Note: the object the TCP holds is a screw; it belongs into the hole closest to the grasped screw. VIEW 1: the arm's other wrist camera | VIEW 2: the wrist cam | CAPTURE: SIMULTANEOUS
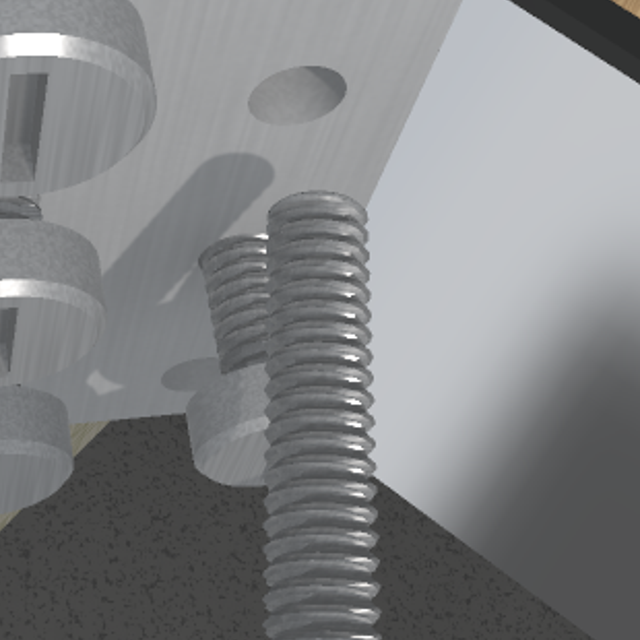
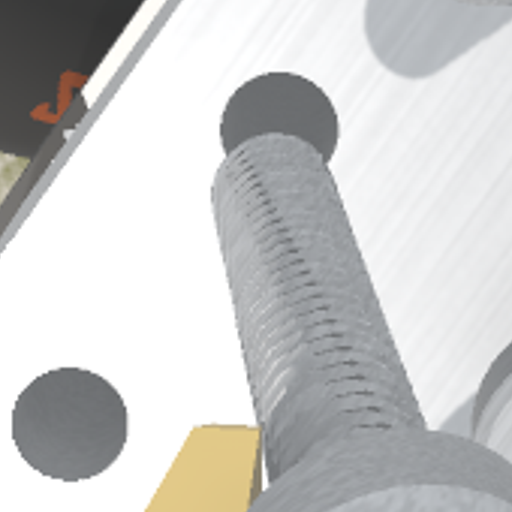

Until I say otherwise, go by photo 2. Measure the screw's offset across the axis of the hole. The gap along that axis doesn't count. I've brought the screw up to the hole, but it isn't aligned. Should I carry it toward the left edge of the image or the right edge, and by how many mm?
The left edge, 1 mm
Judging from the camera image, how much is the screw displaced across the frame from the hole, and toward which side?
1 mm toward the right
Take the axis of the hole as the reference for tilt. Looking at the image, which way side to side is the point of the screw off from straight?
Left
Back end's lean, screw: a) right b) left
a
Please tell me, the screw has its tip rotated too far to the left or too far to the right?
Too far to the left.
